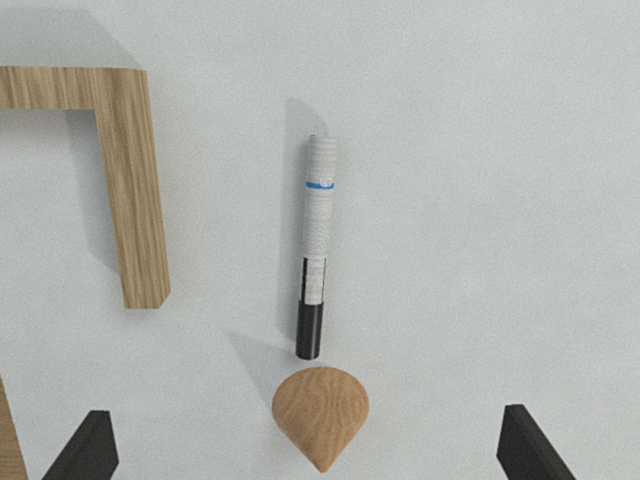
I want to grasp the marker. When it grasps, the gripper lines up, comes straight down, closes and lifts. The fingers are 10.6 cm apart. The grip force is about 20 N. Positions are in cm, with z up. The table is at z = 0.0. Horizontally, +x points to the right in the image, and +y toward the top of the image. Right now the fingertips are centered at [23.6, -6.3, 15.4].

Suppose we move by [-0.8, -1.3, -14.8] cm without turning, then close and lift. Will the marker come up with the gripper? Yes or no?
Yes
